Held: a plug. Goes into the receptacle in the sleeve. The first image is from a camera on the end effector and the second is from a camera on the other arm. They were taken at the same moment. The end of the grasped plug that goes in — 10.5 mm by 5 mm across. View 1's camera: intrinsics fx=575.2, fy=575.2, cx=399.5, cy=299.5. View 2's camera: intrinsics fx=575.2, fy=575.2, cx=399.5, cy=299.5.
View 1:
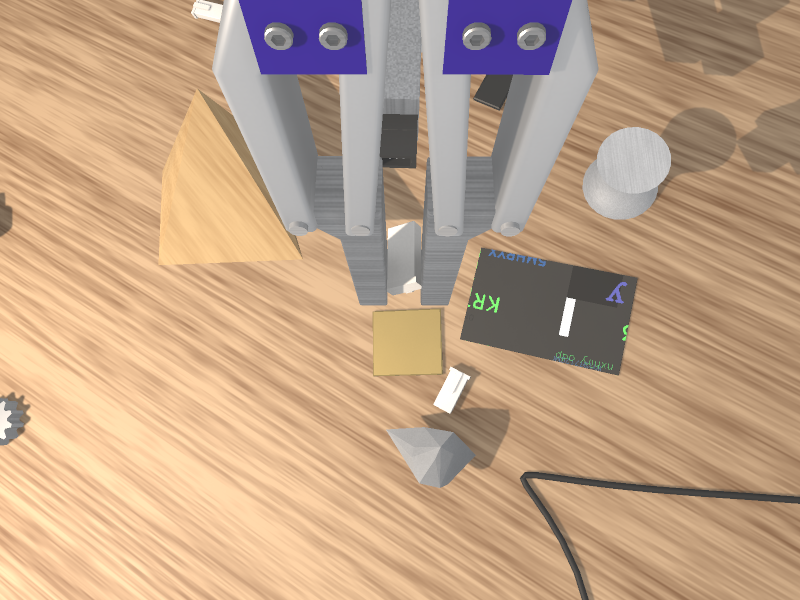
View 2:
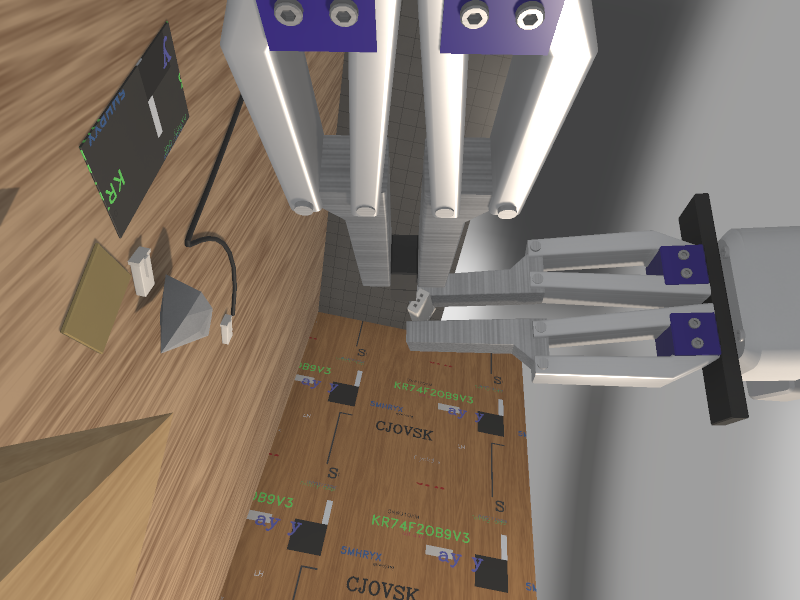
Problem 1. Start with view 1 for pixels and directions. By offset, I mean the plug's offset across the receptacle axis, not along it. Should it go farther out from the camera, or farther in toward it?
Farther out from the camera, 6 mm.
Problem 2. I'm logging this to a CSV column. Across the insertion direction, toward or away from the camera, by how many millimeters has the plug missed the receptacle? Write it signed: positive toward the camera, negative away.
6
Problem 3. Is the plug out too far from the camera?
No
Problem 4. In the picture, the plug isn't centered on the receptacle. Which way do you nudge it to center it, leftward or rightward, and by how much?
Leftward, 4 mm
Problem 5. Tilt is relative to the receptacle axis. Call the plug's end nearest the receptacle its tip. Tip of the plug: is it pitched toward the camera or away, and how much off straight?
Away, 8°
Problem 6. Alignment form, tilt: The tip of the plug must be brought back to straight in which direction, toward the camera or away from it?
The tip must be brought back 8° toward the camera.
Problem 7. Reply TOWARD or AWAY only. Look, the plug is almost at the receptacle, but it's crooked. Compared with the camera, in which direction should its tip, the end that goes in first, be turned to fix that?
TOWARD
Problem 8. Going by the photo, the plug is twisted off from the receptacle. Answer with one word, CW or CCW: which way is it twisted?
CCW
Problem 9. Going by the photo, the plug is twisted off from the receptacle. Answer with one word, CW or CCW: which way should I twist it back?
CW
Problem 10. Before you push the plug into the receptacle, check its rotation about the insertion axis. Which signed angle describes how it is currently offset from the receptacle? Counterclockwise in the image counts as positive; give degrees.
+31°
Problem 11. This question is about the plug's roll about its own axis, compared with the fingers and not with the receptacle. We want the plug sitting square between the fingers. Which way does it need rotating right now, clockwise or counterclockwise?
It needs rotating clockwise, by 31°.
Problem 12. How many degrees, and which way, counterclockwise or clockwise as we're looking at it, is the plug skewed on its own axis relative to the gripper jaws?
31 degrees counterclockwise
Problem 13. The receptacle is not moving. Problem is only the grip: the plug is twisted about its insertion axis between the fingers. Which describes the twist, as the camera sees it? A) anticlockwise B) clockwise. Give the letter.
A
